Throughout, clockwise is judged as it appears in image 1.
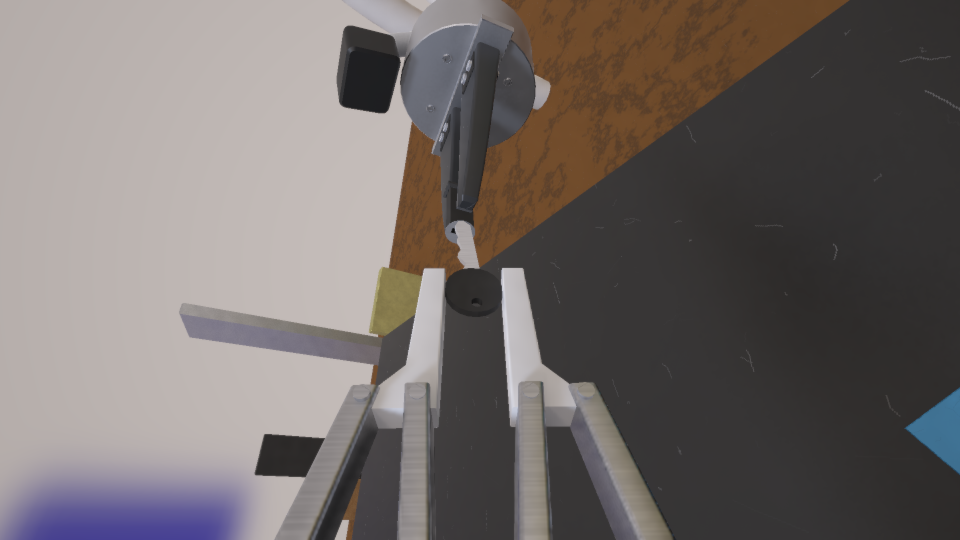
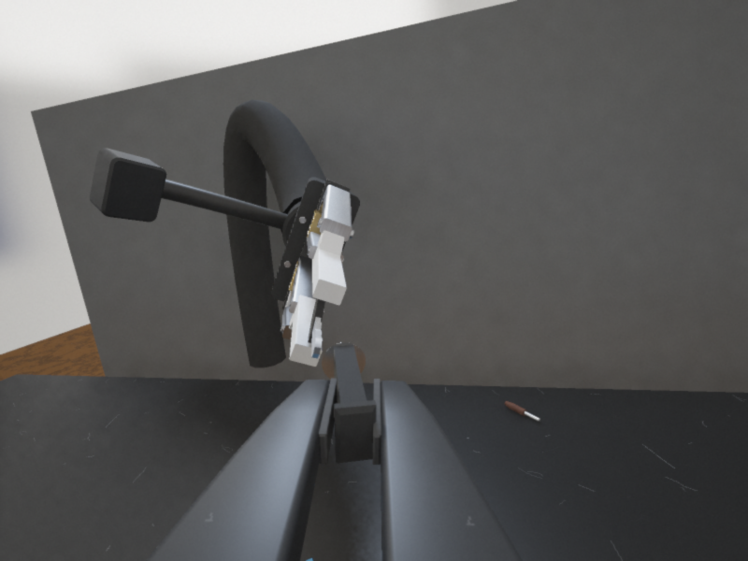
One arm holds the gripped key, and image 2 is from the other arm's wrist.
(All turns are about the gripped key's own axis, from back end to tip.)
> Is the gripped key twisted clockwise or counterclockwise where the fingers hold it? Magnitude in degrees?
6.9° clockwise
